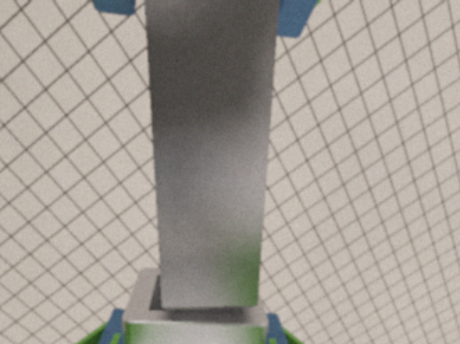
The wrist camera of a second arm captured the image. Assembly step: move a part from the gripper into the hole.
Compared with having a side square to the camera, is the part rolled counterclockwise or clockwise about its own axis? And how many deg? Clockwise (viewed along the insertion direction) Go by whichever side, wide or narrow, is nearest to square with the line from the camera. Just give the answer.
Counterclockwise, 3 degrees
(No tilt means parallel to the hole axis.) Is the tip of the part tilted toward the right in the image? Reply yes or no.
yes
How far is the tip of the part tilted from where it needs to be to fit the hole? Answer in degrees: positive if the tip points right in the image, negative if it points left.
+2°
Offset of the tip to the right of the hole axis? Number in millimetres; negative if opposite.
3
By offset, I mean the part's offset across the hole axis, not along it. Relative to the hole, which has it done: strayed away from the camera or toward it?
toward
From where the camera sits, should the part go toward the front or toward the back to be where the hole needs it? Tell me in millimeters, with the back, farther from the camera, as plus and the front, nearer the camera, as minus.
+2 mm
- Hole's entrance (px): [196, 292]
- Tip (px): [207, 291]
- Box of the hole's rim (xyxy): [148, 274, 243, 313]
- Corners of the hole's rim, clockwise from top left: [157, 274], [236, 277], [243, 313], [148, 310]
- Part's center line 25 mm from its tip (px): [207, 183]
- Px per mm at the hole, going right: 4.1
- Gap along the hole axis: 1 mm
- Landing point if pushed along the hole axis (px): [207, 295]
